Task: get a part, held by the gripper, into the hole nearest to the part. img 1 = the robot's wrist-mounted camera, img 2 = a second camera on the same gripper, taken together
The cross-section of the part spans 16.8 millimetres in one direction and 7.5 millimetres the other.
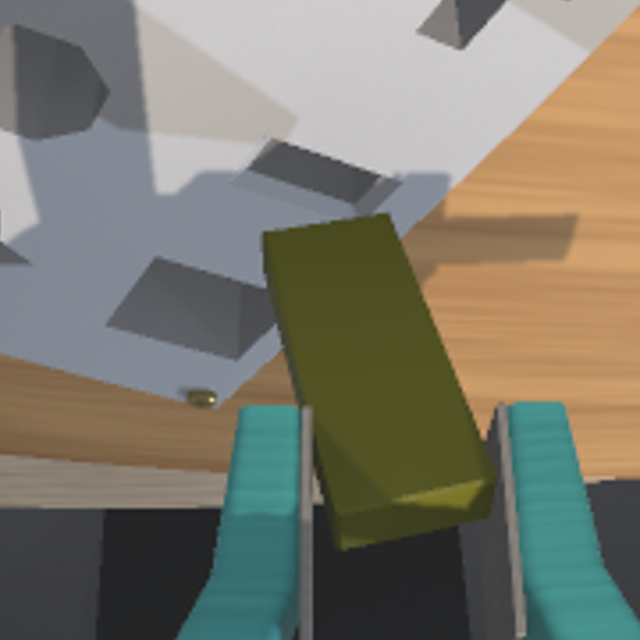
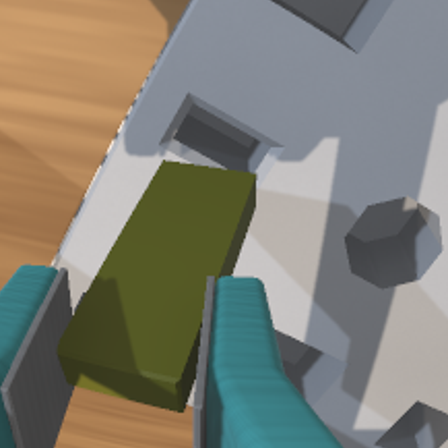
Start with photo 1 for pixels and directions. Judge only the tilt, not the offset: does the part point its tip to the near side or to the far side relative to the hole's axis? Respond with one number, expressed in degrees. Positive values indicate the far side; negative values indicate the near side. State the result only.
15
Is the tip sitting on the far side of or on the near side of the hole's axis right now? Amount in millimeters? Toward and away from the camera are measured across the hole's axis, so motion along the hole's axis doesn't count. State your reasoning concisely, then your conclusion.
Photo 1: tip at (325, 241), hole at (314, 183)
Photo 2: tip at (210, 182), hole at (221, 146)
Let g be the gap along the axis, d the offset away from photo 1's camera, and s the offset to the right in photo 1
s ≈ 1.5 mm
In photo 1 it looks 7.7 mm out along the axis: 0.8 g + 0.61 d = 7.7
In photo 2 it looks 6.6 mm out along the axis: 0.32 g - 0.94 d + 0.07 s = 6.6
Solving: g = 11.8 mm, d = -2.9 mm
Final answer: near side, 2.9 mm
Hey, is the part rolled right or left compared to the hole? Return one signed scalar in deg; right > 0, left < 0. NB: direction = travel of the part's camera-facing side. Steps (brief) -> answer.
Across its tip, its midline runs from (265, 251) to (383, 232)
Matched to the hole, that would run from (270, 228) to (376, 254)
So it's rolled about 28° left
Final answer: -28
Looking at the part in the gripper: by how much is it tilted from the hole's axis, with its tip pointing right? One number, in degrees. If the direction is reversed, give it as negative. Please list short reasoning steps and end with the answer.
Tip at (325, 241)
30 mm back along its center line: (383, 415)
If it were straight, that would be at (324, 454)
The difference has a component of 56.8 px right
At about 8.87 px/mm, that's 56.8 / 8.87 = 6.4 mm
Its rear end leans asin(6.4 / 30) = 12° that way, so its tip points left
Final answer: -12
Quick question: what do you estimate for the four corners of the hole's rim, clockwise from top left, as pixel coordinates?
(271, 147), (383, 185), (354, 215), (245, 180)
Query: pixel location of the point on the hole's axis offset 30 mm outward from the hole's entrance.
(312, 375)
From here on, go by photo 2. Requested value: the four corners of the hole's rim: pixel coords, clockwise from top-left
(192, 105), (271, 150), (249, 184), (171, 141)
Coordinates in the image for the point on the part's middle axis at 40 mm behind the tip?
(128, 360)
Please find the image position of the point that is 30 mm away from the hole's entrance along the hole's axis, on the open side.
(214, 211)
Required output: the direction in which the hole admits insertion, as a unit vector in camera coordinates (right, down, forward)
[0.01, -0.41, 0.91]
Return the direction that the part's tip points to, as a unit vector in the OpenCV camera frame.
[0.24, -0.60, 0.76]
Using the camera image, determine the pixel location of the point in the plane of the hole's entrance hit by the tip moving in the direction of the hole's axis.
(213, 159)
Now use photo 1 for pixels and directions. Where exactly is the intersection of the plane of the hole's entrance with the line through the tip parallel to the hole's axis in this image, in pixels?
(325, 170)
